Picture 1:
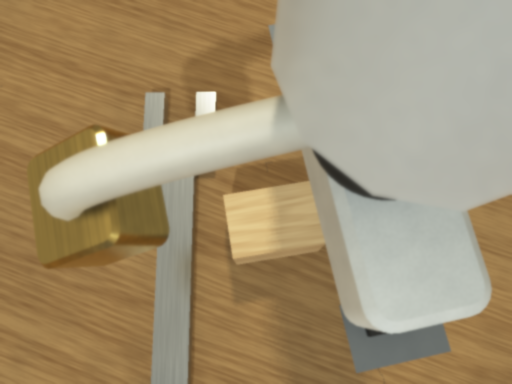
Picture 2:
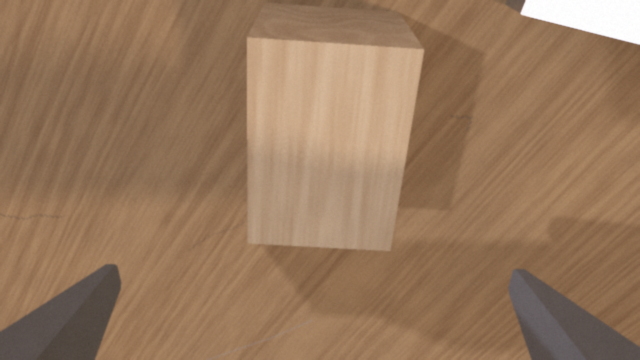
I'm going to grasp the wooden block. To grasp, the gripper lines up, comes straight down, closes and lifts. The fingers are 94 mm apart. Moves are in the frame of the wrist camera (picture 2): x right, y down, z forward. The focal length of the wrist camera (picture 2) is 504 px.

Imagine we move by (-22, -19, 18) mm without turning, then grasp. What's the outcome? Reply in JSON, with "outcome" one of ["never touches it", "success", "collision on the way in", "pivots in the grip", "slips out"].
{"outcome": "slips out"}

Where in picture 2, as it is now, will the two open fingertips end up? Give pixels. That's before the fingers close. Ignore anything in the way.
(65, 193) and (406, 197)

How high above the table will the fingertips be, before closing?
18 mm

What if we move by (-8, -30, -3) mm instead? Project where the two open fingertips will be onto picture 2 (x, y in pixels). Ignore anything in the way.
(78, 146) and (478, 151)

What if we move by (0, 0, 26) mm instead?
(155, 257) and (477, 261)

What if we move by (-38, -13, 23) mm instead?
(19, 215) and (349, 219)

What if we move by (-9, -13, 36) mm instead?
(136, 212) and (437, 215)
